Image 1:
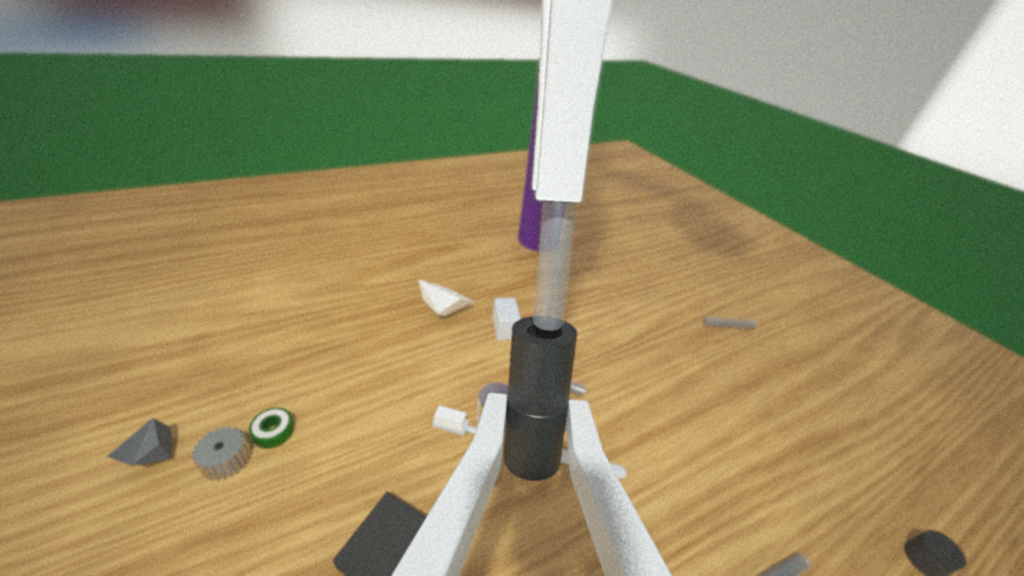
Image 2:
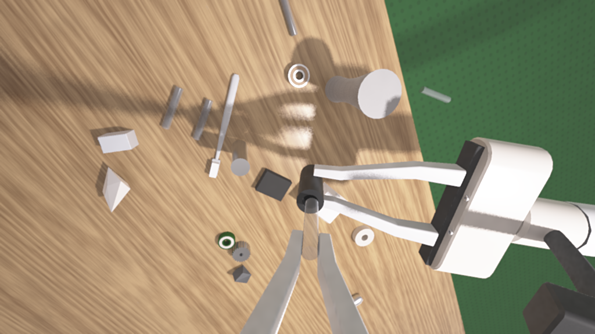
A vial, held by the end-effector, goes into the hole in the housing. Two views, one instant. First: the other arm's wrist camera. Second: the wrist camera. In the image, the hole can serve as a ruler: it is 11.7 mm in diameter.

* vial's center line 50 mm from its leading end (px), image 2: (310, 246)
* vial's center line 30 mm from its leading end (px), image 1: (557, 233)
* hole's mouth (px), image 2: (310, 201)

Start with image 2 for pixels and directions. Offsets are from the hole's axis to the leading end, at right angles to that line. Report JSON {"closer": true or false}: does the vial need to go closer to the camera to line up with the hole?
{"closer": false}

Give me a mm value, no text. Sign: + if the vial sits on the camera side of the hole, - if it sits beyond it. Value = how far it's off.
0.7
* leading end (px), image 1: (548, 324)
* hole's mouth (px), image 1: (544, 329)

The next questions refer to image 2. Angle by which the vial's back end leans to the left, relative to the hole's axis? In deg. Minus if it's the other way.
0
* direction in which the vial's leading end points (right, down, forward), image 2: [0.07, -0.36, 0.93]

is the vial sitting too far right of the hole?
yes
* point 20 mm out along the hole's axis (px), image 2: (309, 215)
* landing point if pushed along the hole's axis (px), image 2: (311, 201)
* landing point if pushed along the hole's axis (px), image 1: (547, 331)
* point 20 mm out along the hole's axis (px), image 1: (550, 272)
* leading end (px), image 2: (311, 202)
